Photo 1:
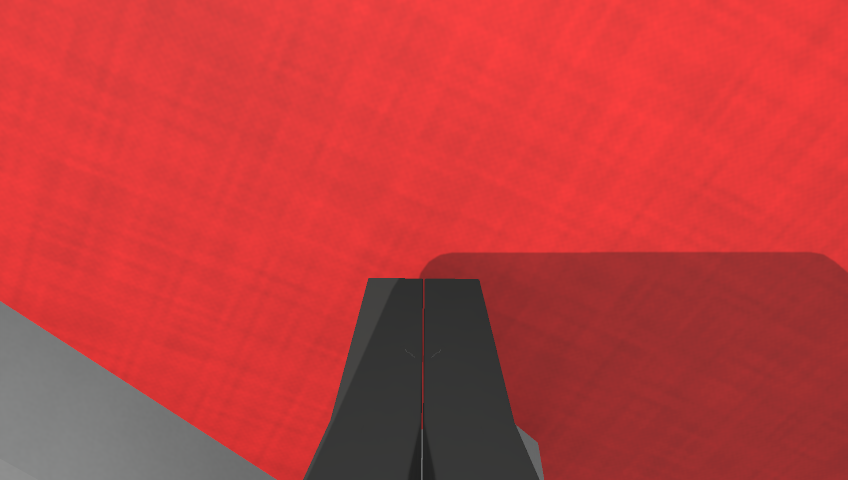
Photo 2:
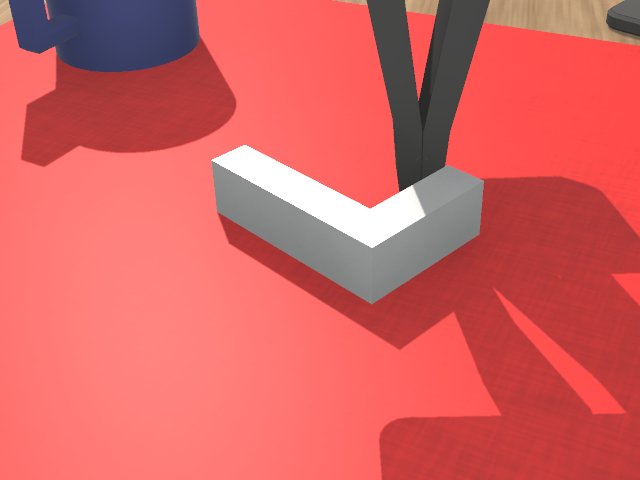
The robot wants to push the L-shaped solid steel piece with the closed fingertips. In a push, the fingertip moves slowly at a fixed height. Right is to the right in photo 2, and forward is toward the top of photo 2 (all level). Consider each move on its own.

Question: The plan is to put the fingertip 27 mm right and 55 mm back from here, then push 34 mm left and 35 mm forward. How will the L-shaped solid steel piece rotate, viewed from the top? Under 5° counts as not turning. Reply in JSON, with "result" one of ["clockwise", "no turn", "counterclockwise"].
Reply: {"result": "counterclockwise"}

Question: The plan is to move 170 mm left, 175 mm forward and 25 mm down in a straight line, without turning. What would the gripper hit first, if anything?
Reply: The table

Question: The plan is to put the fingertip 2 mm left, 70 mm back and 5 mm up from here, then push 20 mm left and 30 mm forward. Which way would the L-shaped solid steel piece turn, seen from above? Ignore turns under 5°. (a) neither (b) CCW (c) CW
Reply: a

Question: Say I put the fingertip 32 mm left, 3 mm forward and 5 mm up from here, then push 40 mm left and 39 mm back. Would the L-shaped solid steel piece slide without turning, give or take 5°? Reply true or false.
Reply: false

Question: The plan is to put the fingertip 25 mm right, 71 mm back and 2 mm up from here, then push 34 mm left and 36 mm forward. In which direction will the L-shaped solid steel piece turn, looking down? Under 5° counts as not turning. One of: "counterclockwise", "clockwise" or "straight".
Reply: counterclockwise

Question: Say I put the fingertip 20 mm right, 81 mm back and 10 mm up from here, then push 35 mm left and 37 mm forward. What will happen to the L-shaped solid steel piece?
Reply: It slides along with almost no turn.

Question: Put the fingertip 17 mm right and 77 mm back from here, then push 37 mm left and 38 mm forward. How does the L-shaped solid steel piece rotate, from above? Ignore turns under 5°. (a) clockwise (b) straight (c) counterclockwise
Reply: b

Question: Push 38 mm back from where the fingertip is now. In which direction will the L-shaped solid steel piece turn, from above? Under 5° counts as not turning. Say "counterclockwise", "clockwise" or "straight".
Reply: clockwise

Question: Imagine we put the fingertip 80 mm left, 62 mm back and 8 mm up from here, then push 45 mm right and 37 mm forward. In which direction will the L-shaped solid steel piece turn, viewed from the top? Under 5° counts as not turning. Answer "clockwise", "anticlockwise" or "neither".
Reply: clockwise

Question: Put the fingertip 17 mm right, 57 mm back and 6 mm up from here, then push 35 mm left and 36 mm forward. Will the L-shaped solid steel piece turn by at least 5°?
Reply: Yes

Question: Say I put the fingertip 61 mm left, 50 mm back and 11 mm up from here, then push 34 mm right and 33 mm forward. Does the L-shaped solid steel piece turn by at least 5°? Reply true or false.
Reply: true

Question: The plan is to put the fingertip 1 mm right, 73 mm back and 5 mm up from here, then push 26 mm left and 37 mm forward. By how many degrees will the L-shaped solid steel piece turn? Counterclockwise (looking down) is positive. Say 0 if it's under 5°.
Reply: 0
